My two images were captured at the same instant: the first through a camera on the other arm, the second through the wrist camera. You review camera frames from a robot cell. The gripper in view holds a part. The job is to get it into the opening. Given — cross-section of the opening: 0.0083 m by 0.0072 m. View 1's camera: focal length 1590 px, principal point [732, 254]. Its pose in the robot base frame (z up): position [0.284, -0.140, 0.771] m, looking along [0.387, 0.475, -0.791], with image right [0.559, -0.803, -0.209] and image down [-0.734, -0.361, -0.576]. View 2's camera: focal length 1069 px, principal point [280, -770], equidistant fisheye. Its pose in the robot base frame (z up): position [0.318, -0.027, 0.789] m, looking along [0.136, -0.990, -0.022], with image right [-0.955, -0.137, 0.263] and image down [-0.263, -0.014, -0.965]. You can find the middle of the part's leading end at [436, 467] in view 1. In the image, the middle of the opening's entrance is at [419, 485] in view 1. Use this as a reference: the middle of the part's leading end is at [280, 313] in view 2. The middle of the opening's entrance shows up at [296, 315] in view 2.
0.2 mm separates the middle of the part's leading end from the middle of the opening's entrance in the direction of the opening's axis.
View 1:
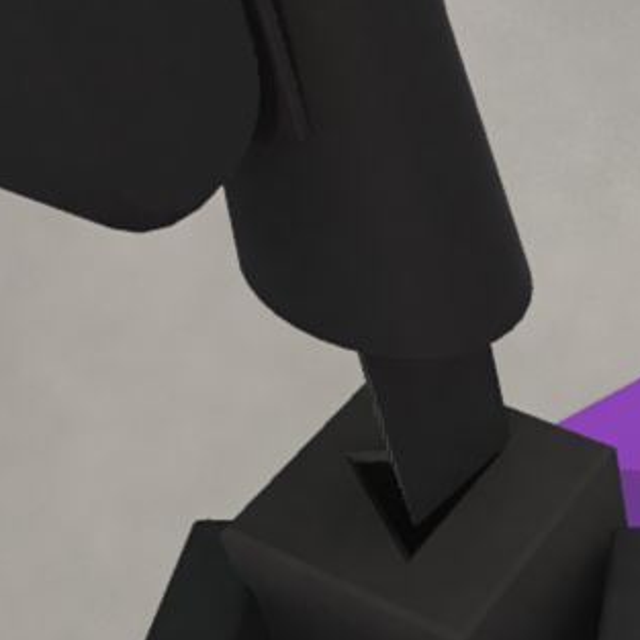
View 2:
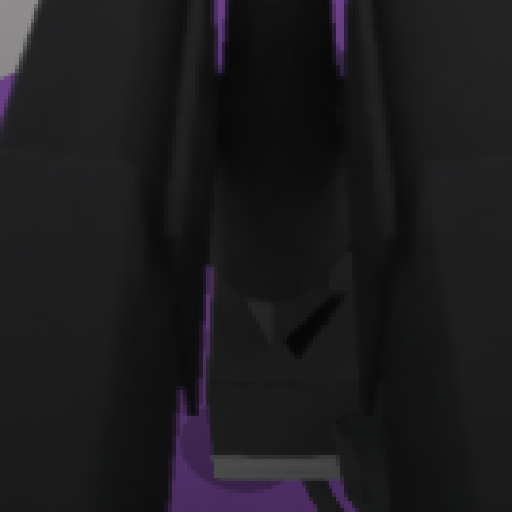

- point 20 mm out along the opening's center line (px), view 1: [345, 218]
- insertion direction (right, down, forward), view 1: [0.05, 0.75, 0.66]
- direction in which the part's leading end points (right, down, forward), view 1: [0.05, 0.75, 0.66]
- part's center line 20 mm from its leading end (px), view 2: [280, 193]
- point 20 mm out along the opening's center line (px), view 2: [298, 195]
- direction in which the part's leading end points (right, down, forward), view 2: [0.00, 1.00, -0.01]
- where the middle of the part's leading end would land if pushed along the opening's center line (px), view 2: [280, 314]
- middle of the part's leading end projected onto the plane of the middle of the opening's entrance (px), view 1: [436, 468]

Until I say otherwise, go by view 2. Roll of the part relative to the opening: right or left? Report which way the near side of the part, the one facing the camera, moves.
left

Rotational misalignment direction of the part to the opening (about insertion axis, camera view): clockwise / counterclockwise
clockwise

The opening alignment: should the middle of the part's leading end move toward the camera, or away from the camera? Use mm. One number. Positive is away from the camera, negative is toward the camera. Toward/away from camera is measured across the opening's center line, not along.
-0.1
